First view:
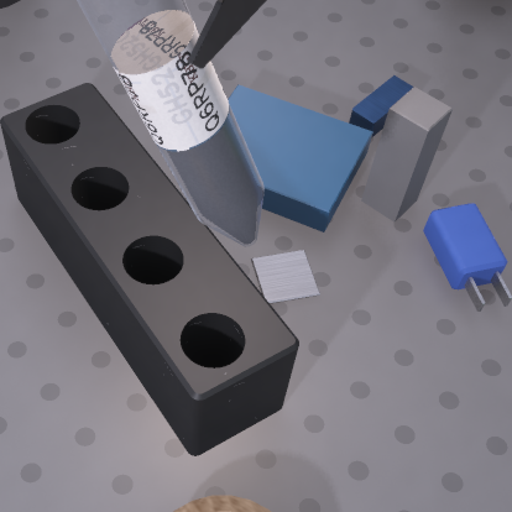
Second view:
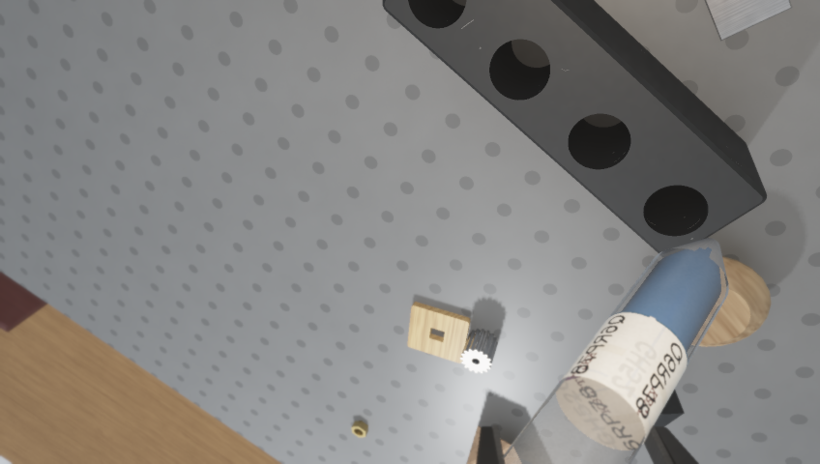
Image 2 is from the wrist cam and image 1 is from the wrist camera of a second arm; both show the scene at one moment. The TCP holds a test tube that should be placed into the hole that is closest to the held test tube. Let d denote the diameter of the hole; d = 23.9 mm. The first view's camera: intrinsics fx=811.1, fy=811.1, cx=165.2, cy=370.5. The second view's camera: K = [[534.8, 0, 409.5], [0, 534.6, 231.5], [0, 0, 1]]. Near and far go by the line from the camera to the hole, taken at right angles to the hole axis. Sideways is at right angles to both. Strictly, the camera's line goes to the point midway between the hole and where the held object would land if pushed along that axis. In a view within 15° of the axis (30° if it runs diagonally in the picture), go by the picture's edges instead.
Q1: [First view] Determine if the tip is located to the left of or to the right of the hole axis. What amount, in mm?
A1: 8 mm right
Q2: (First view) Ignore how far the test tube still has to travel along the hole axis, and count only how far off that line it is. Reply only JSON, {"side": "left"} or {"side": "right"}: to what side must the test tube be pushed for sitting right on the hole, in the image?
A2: {"side": "left"}
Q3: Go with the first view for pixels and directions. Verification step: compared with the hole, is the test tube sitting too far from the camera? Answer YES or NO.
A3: YES
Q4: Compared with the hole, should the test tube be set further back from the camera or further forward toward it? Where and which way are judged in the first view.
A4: Further forward
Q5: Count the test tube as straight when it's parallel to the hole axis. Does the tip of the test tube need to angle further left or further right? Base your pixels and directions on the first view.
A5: Further left
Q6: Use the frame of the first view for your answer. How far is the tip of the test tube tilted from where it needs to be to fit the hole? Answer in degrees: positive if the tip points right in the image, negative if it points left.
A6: +23°
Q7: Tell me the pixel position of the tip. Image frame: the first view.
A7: [249, 239]
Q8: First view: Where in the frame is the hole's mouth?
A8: [212, 340]
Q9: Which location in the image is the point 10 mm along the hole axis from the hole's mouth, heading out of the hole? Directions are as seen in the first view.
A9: [214, 325]
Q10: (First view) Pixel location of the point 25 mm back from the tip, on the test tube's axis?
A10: [223, 188]
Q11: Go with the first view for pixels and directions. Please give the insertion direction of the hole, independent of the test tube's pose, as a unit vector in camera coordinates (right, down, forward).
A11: [0.00, 0.50, 0.87]
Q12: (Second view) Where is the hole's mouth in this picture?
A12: [675, 211]
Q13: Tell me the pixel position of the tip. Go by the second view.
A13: [710, 245]
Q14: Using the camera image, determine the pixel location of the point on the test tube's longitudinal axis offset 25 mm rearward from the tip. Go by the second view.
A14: [681, 288]
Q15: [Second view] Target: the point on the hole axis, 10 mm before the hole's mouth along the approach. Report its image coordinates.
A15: [676, 223]
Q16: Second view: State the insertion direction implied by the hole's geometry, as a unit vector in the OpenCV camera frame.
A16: [0.34, -0.52, 0.79]
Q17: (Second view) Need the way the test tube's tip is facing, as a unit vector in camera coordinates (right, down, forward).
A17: [0.66, -0.50, 0.56]
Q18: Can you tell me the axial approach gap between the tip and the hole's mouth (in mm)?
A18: 45
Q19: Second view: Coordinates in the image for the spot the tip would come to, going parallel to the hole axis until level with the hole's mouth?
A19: [698, 184]
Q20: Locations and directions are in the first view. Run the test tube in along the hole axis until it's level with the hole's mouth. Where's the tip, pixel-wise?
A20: [238, 316]
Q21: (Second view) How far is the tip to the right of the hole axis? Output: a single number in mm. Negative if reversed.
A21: +10
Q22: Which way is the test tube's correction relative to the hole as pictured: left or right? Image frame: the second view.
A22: Left
